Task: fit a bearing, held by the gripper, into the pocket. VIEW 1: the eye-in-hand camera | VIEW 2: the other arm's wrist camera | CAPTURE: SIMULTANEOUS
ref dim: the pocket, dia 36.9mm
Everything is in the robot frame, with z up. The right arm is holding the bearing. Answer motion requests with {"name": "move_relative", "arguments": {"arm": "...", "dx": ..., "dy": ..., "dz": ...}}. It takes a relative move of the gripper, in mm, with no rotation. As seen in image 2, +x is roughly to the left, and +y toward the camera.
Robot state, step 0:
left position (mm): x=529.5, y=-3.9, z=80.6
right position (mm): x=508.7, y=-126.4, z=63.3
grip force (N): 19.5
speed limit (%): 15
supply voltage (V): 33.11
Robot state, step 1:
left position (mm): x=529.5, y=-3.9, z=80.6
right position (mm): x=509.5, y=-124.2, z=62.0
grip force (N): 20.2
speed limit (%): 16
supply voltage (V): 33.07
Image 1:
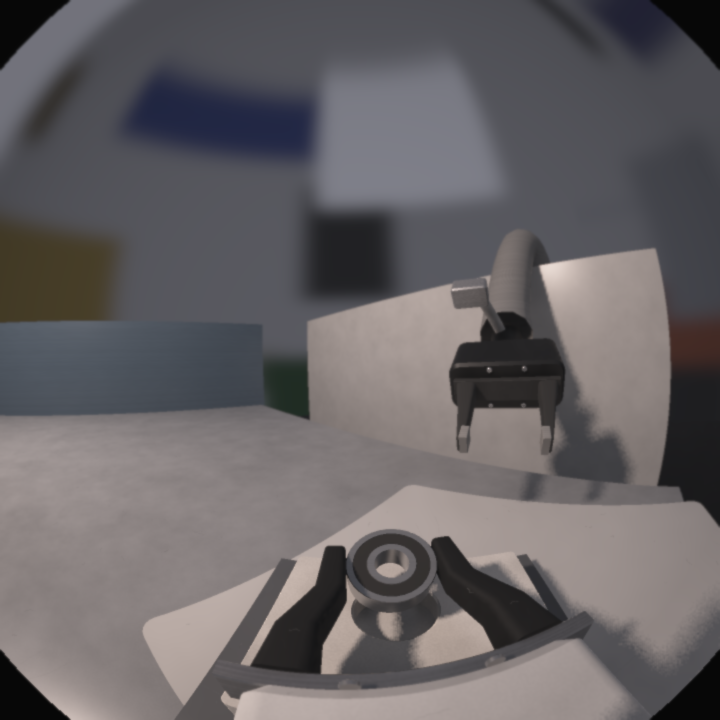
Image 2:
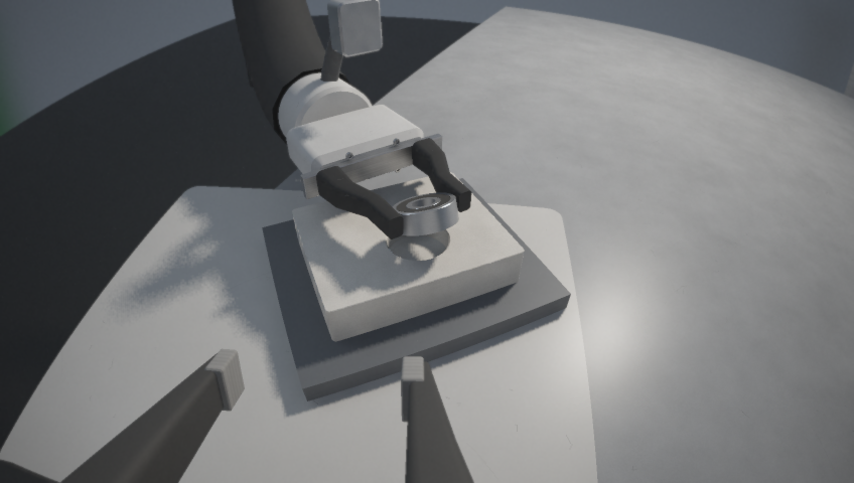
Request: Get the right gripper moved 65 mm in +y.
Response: {"name": "move_relative", "arguments": {"arm": "right", "dx": 0.0, "dy": 65.0, "dz": 0.0}}
